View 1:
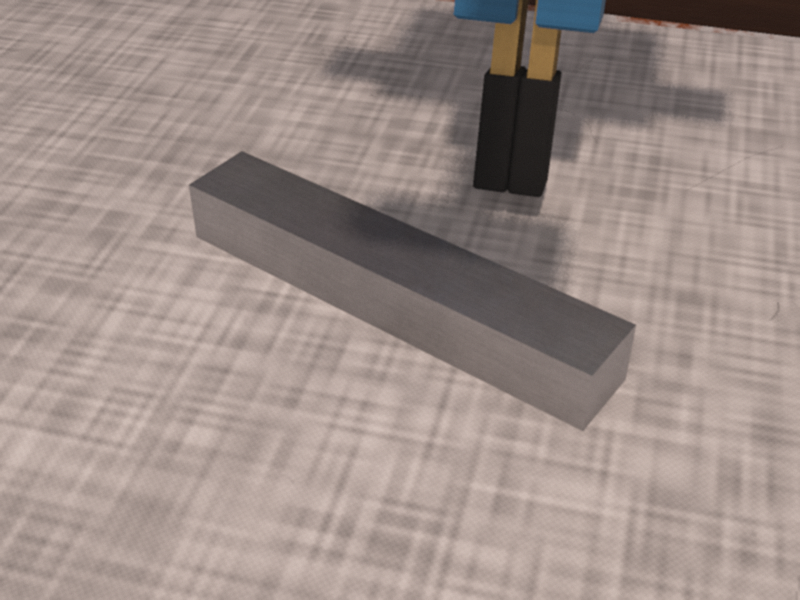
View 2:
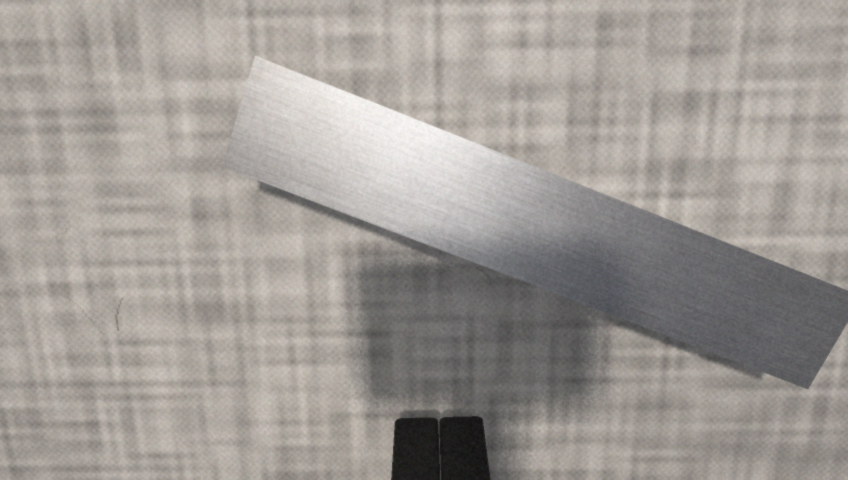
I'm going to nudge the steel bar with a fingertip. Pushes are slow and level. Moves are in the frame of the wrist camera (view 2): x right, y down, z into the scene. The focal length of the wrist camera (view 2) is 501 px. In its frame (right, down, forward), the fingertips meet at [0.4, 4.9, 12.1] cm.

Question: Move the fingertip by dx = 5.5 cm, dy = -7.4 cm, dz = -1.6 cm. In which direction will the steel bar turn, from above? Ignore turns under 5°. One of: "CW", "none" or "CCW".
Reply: CCW
